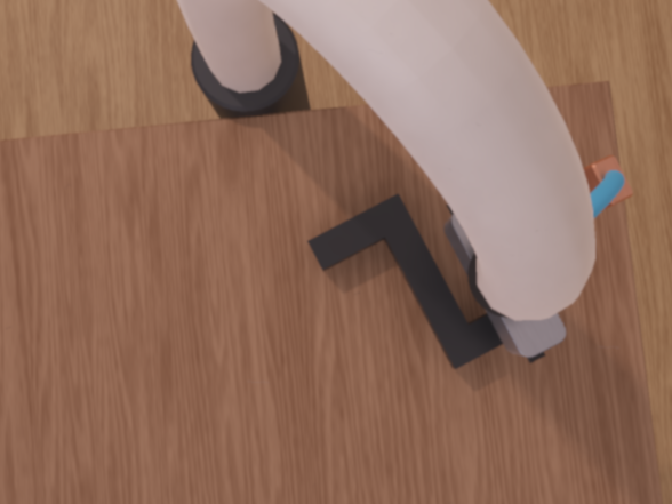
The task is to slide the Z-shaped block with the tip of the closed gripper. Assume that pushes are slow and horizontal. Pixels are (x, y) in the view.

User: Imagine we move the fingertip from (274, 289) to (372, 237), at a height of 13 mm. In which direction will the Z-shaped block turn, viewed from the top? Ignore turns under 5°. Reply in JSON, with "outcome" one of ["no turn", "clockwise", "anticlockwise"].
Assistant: {"outcome": "clockwise"}
